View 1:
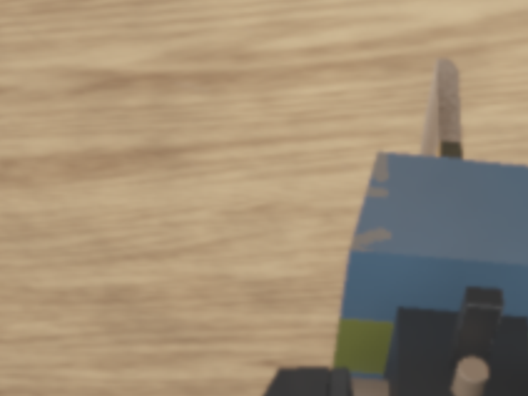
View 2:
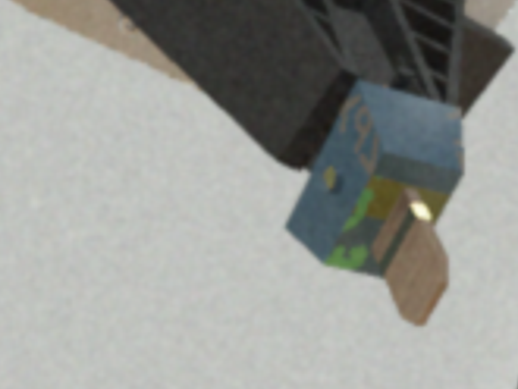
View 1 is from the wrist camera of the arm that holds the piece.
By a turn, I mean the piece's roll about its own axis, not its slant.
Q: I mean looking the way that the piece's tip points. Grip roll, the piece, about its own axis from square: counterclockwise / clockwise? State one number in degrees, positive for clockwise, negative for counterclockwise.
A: 10
